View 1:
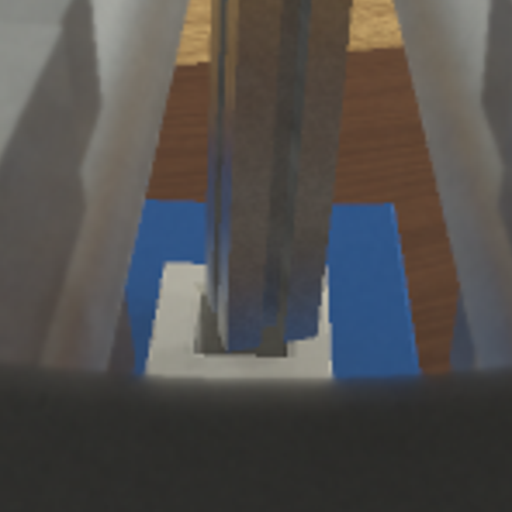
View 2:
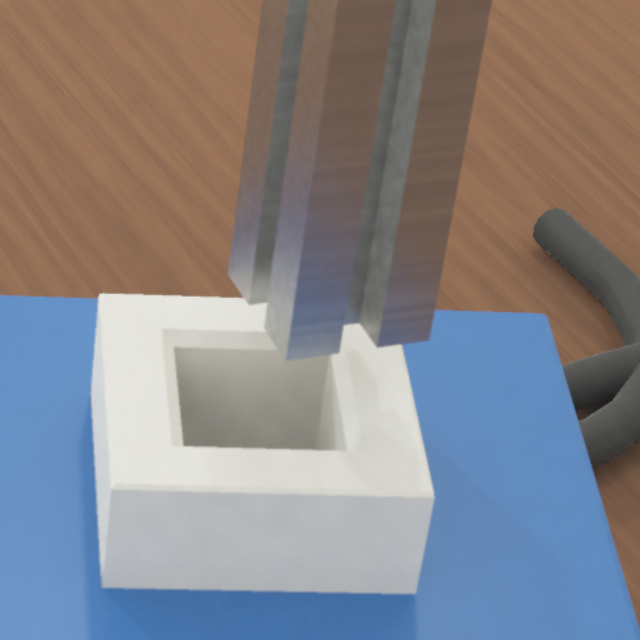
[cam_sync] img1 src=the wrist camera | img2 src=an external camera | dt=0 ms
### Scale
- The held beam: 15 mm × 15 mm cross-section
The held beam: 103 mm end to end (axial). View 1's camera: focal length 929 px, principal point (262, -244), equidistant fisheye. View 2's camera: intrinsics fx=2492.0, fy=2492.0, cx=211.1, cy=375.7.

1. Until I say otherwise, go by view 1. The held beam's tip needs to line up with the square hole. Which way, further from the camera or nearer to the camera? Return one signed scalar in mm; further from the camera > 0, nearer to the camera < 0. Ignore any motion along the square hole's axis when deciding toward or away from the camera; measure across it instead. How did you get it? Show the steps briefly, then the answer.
View 1: tip at (259, 313), square hole at (241, 319)
View 2: tip at (327, 307), square hole at (260, 388)
Let g be the gap along the axis, d the offset away from view 1's camera, and s the offset to the right in view 1
s ≈ 3.0 mm
In view 1 it looks 0.9 mm out along the axis: 0.69 g + 0.72 d - 0.01 s = 0.9
In view 2 it looks 5.4 mm across the axis (right is positive): -0.98 d - 0.21 s = 5.4
Solving: g = 7.8 mm, d = -6.2 mm
Answer: 6.2

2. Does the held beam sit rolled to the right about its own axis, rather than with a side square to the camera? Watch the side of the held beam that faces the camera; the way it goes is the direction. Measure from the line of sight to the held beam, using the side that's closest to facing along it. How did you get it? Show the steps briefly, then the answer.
Across its tip, its midline runs from (214, 320) to (303, 306)
Square to the camera, that would run from (213, 310) to (305, 316)
So it's rolled about 18° to the right
Answer: Yes

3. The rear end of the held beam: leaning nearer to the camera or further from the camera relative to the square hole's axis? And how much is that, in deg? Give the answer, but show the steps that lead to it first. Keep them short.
If it were straight, the held beam would be seen about 44° from end-on
It's seen about 44° from end-on
Its rear end leans 44 - 44 = 0°
Answer: 0°

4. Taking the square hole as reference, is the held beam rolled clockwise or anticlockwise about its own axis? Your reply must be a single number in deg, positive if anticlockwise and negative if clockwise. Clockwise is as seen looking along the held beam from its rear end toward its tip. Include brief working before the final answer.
Across its tip, its midline runs from (214, 320) to (303, 306)
Matched to the square hole, that would run from (213, 311) to (305, 315)
So it's rolled about 17° anticlockwise
Answer: 17

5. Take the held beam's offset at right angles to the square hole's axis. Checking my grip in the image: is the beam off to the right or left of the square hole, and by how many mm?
Right, 3.0 mm

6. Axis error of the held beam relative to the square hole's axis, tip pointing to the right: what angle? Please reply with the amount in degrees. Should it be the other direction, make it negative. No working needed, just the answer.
-2
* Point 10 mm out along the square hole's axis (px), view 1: (241, 280)
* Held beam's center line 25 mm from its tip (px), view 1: (266, 203)
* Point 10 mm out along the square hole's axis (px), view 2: (271, 306)
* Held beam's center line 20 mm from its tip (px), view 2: (354, 128)
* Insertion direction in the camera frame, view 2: [-0.09, 0.79, 0.61]
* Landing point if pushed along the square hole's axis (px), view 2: (317, 370)
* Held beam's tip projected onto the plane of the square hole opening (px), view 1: (259, 343)
